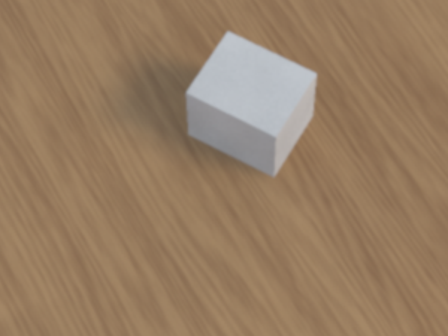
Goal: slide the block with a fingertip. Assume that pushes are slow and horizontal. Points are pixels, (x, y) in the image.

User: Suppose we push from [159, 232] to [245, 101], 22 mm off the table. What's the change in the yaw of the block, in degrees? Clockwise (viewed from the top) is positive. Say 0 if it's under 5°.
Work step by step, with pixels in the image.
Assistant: In the image, it goes mostly up.
The center of mass is at [251, 104]. Projected to the push's height, it's at [251, 91].
The push's line passes through the center of mass.
Pushing up, through the center of mass, slides it with almost no turn.
Answer: 0
